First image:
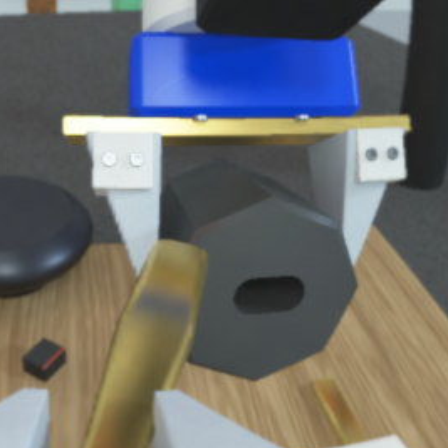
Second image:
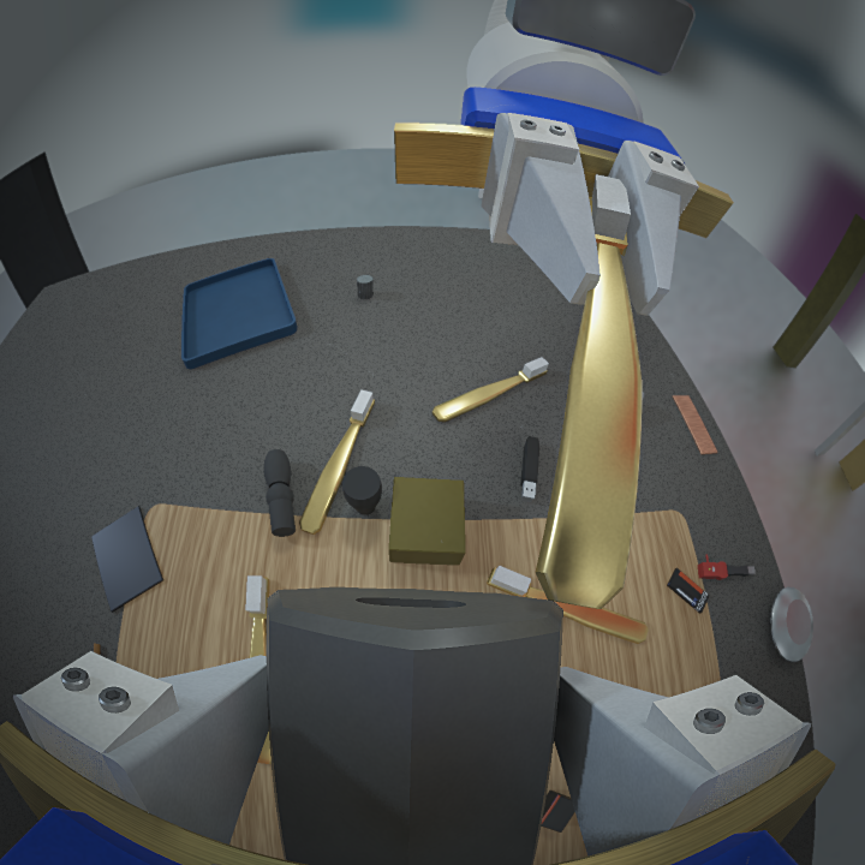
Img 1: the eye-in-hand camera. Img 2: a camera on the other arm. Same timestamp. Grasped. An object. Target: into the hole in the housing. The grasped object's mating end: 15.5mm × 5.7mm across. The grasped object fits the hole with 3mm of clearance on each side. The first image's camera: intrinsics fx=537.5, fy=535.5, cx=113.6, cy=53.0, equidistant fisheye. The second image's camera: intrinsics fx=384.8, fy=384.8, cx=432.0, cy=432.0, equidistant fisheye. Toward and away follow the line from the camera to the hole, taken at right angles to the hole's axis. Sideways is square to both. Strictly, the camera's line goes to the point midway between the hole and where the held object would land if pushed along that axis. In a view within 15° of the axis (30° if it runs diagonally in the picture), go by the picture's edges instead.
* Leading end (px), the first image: [181, 248]
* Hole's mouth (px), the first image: [269, 295]
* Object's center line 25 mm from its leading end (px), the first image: [168, 291]
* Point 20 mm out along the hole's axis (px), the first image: [292, 325]
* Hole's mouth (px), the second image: [410, 602]
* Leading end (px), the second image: [574, 604]
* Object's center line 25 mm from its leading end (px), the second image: [598, 464]
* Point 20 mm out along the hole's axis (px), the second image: [414, 502]
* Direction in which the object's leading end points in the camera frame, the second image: [-0.28, 0.88, -0.38]
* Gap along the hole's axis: 0.1 cm
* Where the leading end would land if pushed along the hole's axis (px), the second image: [574, 612]
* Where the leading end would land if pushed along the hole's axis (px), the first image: [181, 246]
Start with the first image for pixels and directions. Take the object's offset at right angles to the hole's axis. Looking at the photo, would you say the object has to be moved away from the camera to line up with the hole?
Yes
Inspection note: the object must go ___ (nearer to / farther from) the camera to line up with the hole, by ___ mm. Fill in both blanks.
Farther from, 28 mm
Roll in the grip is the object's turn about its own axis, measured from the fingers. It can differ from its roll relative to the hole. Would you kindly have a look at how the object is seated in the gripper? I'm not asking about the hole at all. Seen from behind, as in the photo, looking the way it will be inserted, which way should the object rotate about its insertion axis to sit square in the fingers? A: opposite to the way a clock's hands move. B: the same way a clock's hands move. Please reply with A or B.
A
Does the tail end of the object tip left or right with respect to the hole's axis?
Left
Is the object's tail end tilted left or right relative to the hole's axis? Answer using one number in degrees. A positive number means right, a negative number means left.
-15
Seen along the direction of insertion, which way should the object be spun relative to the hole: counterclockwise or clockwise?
It should be spun counterclockwise.
